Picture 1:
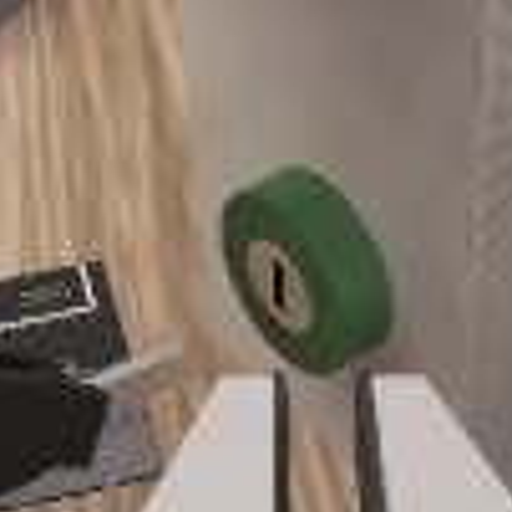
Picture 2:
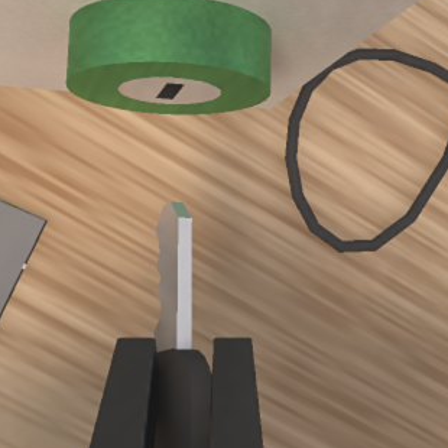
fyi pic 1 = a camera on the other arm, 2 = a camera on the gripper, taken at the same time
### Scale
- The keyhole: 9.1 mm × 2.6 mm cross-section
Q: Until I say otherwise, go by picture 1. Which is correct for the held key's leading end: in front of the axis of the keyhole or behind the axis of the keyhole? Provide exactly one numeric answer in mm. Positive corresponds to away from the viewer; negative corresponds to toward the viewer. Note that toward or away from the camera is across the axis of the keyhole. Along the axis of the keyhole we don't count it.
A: 1
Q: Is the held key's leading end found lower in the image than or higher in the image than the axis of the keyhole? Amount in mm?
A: lower, 3 mm
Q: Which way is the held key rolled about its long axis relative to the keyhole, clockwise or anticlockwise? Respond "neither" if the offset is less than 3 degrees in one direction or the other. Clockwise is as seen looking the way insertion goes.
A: clockwise
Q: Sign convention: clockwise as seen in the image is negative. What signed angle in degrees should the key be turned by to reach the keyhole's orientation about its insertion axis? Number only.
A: 11
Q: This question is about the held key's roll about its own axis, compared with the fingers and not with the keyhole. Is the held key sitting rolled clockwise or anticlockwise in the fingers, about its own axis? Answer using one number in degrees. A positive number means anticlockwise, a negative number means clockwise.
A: -27
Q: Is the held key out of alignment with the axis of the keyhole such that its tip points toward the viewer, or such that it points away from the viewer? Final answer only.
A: away
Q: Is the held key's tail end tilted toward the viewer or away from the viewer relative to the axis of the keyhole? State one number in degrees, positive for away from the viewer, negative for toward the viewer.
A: -6
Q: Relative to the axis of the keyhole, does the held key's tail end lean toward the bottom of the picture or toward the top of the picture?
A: up
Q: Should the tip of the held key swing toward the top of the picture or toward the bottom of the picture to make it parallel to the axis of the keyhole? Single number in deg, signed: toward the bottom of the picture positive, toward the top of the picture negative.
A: -6
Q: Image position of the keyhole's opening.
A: (279, 286)
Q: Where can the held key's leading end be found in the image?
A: (197, 357)
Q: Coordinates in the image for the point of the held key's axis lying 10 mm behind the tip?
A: (137, 383)
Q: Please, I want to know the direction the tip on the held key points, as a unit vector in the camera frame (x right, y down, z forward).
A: [0.79, -0.31, 0.52]
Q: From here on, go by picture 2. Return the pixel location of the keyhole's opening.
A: (169, 91)
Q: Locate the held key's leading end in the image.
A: (173, 204)
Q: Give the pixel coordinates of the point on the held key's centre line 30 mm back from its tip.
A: (170, 425)
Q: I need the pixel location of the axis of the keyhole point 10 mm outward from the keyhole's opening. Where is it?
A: (167, 160)
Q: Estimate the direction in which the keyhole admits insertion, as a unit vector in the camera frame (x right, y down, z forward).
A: [0.01, -0.98, 0.20]
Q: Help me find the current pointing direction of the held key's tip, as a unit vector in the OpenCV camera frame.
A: [-0.03, -0.94, 0.33]
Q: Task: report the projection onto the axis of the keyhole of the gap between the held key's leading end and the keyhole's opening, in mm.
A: 16 mm
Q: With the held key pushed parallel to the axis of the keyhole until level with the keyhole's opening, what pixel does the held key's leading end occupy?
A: (177, 97)
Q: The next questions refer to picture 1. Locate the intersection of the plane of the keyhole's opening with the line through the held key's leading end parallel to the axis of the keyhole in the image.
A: (286, 307)
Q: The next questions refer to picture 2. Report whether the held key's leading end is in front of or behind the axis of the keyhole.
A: behind
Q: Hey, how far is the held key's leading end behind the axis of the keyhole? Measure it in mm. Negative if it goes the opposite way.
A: 3
